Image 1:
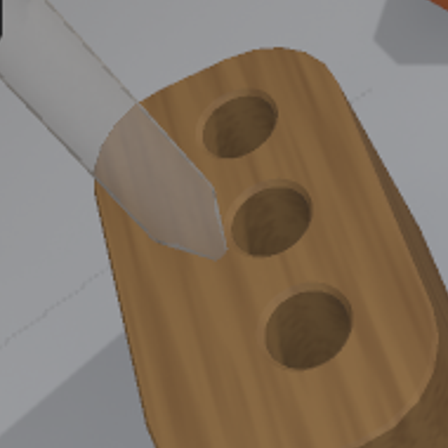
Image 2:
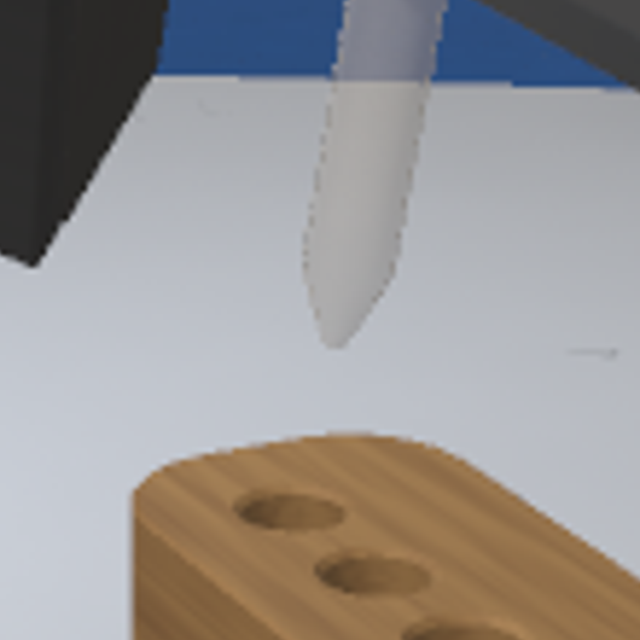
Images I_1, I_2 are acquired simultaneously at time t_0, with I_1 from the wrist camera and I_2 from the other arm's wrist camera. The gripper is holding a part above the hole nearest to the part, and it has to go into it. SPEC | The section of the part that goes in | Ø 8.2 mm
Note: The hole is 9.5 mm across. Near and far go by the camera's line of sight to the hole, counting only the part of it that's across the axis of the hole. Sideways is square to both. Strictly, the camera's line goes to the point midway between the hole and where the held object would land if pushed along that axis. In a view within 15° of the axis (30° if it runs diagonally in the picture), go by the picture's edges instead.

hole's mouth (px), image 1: (303, 325)
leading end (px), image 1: (218, 251)
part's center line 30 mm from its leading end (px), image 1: (52, 70)
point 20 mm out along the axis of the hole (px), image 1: (232, 220)
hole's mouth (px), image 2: (293, 507)
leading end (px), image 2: (333, 344)
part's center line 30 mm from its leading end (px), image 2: (392, 23)
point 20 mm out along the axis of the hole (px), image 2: (295, 298)
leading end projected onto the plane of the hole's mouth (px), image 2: (331, 505)
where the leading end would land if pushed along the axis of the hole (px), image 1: (274, 330)
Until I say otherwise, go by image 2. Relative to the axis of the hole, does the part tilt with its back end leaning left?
no
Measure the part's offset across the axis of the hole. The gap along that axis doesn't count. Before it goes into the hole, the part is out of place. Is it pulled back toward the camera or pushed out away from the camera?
Pushed out
